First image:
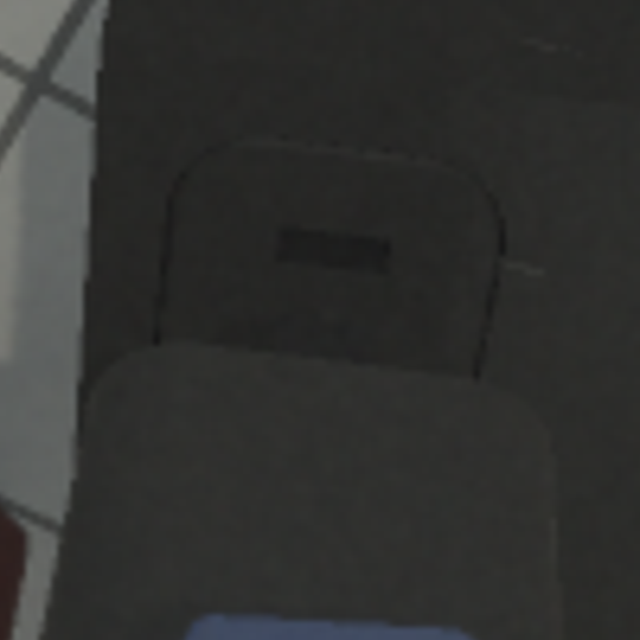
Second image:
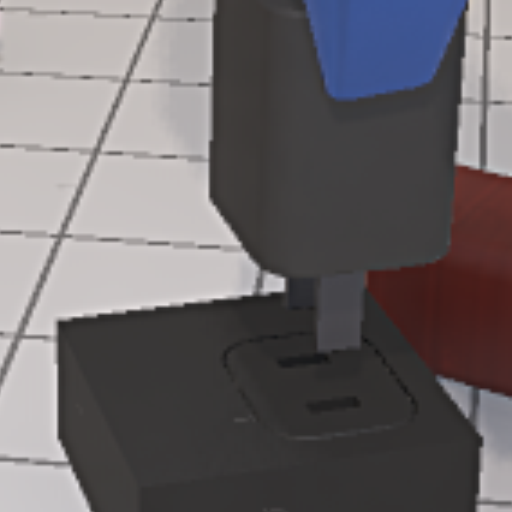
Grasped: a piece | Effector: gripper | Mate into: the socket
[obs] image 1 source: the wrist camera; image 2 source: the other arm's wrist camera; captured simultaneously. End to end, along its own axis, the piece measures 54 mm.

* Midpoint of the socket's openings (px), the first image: (321, 328)
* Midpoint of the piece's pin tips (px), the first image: (313, 403)
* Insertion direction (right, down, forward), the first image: [0.04, -0.67, 0.74]
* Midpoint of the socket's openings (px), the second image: (317, 382)
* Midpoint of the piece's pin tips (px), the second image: (320, 328)
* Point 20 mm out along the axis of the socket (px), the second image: (322, 256)
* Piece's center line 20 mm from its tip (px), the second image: (327, 199)
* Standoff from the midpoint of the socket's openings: 8.5 mm
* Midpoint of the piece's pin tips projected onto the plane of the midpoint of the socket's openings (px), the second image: (318, 380)
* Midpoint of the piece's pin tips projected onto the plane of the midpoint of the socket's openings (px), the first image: (317, 331)
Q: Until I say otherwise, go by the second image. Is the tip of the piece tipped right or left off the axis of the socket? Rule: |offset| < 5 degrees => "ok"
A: ok
